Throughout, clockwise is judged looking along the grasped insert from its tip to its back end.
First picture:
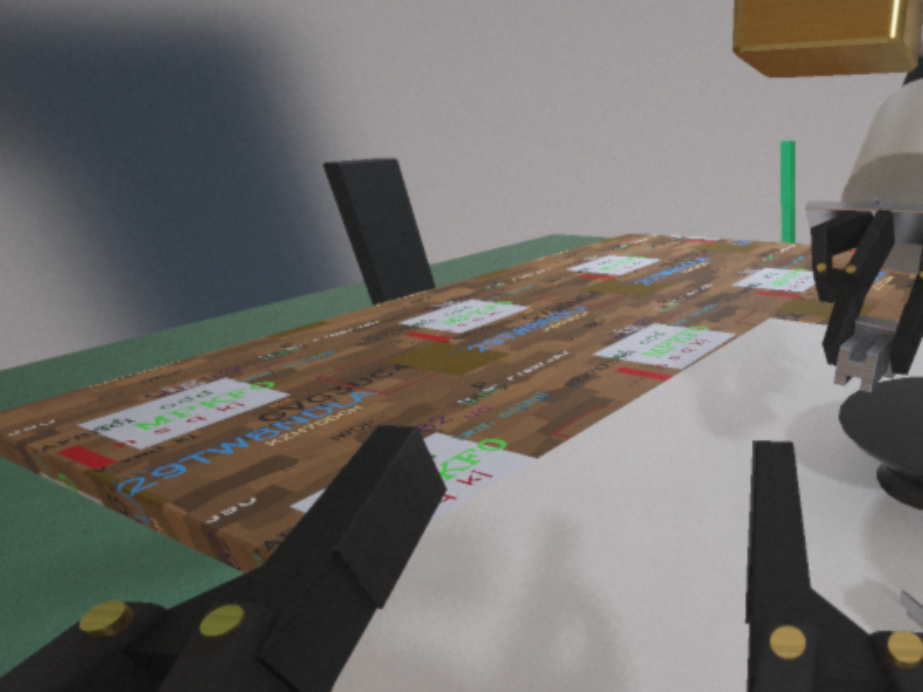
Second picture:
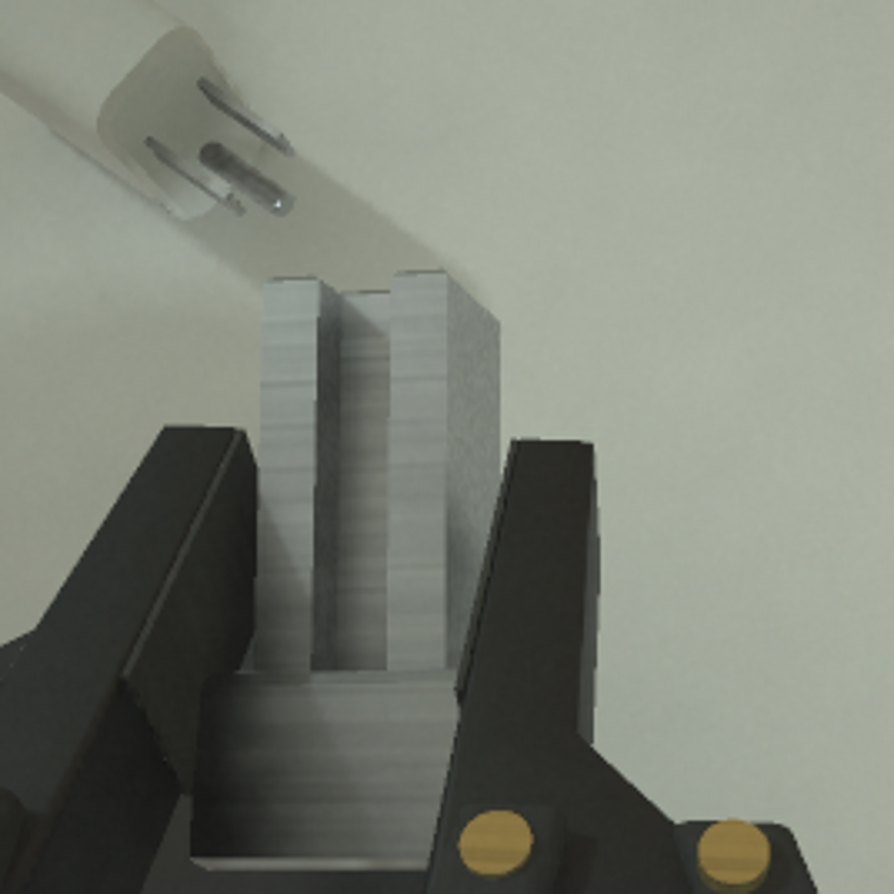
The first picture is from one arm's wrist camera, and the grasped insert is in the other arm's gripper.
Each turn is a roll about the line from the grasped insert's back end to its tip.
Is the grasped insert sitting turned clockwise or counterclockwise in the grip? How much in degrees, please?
6° clockwise
